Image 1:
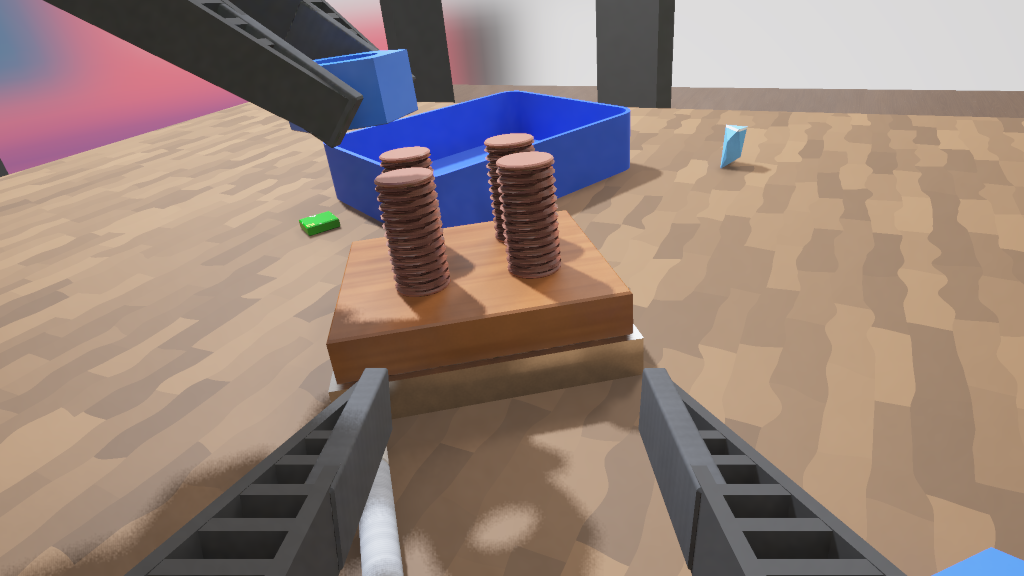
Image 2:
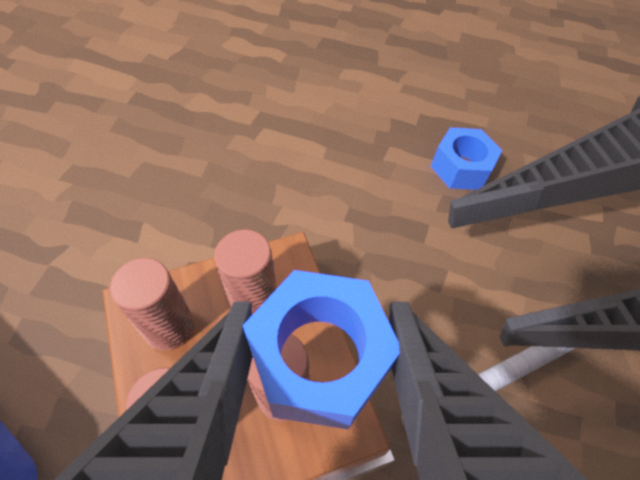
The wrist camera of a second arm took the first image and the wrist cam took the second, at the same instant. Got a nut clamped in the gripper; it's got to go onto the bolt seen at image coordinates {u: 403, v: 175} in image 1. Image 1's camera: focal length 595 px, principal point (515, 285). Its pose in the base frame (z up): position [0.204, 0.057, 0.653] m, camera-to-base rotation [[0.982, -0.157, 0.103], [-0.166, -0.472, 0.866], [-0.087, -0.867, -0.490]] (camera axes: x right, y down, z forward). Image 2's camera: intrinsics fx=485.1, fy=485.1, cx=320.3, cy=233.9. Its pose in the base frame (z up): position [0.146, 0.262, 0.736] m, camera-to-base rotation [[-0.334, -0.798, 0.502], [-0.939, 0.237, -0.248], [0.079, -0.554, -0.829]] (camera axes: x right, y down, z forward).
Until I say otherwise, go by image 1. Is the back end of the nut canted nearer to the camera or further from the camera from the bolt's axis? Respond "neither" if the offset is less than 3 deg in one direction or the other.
neither
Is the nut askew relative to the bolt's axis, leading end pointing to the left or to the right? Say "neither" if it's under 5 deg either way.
neither
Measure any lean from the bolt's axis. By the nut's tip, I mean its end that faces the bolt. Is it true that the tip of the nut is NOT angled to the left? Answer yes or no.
yes
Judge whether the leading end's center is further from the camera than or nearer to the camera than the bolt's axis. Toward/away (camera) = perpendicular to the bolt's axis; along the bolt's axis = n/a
nearer
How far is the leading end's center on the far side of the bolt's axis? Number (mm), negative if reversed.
-9
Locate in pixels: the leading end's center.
(355, 120)
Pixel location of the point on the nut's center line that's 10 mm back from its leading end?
(347, 84)
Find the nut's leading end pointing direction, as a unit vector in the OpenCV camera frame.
[0.12, 0.89, 0.43]
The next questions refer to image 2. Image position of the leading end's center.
(319, 359)
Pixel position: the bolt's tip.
(276, 360)
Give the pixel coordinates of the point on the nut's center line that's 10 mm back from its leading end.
(320, 347)
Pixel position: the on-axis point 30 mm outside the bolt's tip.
(268, 322)
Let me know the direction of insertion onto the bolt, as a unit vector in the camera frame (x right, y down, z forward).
[-0.01, 0.54, 0.84]
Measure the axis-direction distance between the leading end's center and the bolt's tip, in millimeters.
20
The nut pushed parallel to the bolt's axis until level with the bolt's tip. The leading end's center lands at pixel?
(319, 381)
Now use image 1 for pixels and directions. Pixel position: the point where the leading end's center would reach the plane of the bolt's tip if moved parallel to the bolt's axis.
(369, 187)
